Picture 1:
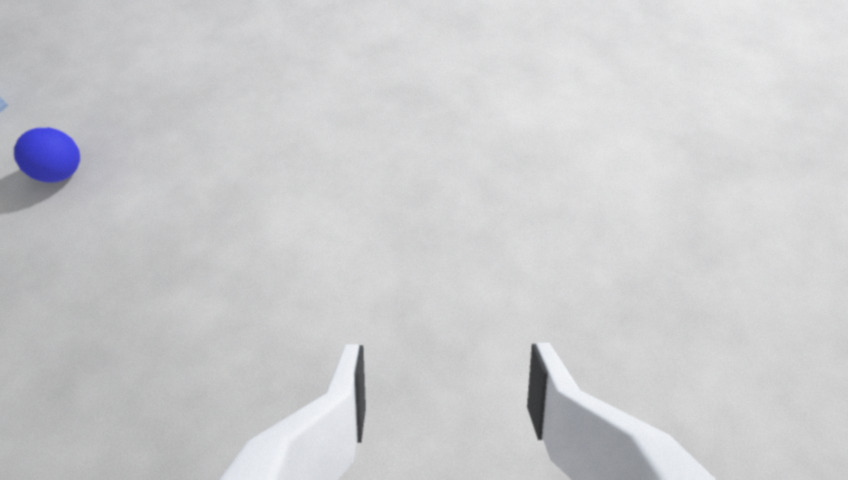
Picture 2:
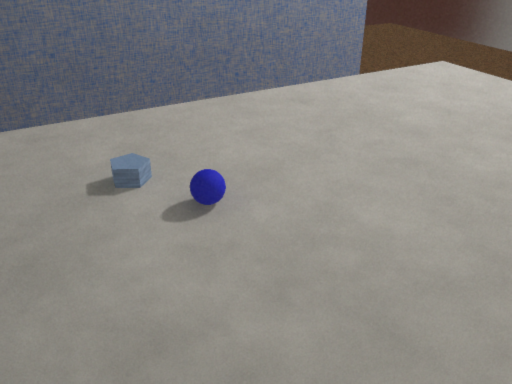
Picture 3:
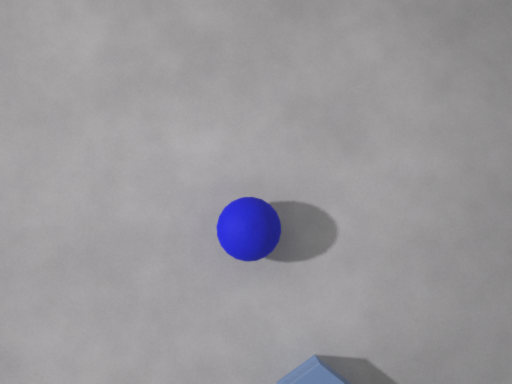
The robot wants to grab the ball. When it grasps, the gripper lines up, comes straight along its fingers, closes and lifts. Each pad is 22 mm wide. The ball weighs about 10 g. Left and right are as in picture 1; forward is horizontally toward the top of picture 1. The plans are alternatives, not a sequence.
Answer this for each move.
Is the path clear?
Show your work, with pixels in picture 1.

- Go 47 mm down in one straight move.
Path of the gripper's tip: (447, 376) to (440, 414)
Height above the table: 107 mm to 60 mm
Nothing is in the way.
Answer: Yes

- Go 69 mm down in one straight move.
Path of the gripper's tip: (447, 376) to (437, 427)
Height above the table: 107 mm to 38 mm
Nothing is in the way.
Answer: Yes
